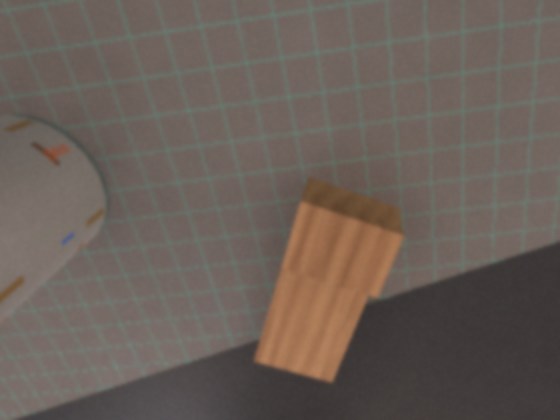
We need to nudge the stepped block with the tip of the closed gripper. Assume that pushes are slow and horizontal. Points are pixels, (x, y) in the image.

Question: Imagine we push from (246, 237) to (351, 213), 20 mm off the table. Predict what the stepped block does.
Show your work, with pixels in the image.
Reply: In the image, it goes mostly right.
The center of mass is at (328, 274). Projected to the push's height, it's at (327, 281).
The push's line passes above the center of mass.
Pushing right, above the center of mass, turns it clockwise.
Answer: It slides, and turns clockwise by about 30° (seen from above).
